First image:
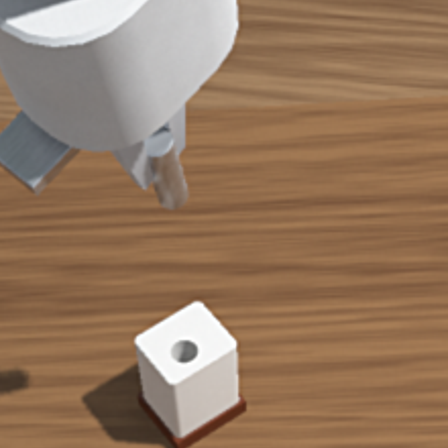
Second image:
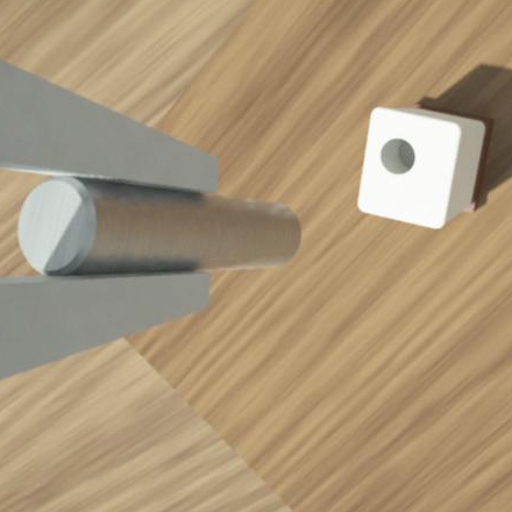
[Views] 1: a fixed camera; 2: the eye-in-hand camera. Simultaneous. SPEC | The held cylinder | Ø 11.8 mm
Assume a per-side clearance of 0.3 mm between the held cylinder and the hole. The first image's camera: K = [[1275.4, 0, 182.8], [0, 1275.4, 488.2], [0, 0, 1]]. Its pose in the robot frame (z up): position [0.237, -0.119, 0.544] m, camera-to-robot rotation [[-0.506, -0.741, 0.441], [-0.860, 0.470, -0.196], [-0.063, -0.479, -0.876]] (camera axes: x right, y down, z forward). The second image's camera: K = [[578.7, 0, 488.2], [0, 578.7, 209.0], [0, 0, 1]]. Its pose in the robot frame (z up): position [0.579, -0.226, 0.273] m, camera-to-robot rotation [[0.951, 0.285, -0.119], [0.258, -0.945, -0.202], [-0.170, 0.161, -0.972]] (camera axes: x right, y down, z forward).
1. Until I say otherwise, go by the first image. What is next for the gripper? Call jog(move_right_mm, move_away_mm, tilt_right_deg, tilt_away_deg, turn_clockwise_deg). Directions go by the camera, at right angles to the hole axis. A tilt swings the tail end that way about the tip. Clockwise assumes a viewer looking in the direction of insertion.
jog(-2.0, -9.7, 6, 14, 0)
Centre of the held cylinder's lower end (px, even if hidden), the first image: [173, 195]
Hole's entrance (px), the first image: [184, 351]
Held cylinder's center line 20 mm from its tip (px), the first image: [165, 169]
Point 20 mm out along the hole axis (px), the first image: [181, 324]
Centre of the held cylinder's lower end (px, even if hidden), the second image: [275, 235]
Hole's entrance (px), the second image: [397, 156]
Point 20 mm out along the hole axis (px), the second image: [375, 161]
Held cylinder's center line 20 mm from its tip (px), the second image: [190, 231]
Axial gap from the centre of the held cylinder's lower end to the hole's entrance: 87.5 mm
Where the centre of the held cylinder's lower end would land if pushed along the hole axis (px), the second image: [415, 180]
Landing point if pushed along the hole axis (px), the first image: [187, 332]
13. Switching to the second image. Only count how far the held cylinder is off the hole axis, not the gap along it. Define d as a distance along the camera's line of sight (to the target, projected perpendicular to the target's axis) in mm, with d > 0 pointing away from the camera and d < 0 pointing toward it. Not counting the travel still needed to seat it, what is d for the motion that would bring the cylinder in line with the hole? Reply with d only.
3.5
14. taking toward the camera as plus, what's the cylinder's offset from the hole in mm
+3.5 mm
